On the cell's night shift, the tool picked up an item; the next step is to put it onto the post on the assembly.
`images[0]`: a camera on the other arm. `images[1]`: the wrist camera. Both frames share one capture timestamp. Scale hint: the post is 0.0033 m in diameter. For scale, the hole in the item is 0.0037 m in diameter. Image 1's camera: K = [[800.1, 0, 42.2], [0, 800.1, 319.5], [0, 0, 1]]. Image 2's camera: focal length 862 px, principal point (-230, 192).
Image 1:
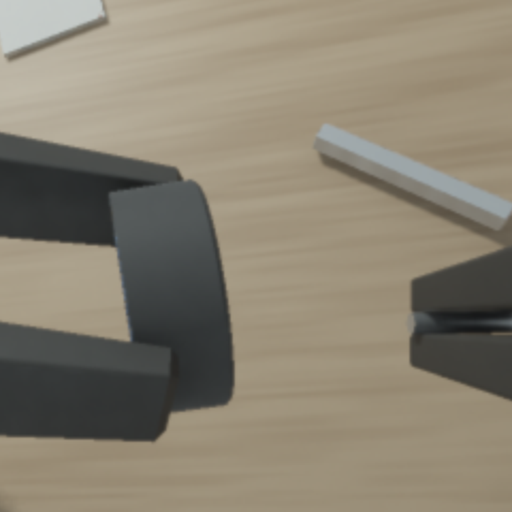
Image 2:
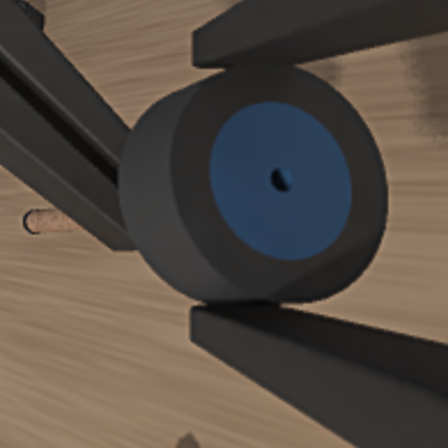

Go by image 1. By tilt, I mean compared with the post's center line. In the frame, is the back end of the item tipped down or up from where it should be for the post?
down
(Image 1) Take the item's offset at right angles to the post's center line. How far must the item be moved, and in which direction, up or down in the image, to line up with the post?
5.4 mm down
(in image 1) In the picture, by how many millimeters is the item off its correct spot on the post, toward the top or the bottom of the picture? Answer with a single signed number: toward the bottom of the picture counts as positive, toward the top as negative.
-5.4 mm
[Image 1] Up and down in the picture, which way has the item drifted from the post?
Up
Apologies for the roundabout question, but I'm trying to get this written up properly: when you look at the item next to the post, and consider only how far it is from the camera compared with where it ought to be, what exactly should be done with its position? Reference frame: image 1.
Move it farther from the camera
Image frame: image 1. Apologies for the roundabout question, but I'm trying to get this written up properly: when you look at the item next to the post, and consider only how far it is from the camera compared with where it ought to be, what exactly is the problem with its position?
It's too close to the camera
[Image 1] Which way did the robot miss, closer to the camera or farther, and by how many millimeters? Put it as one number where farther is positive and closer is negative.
-5.3 mm
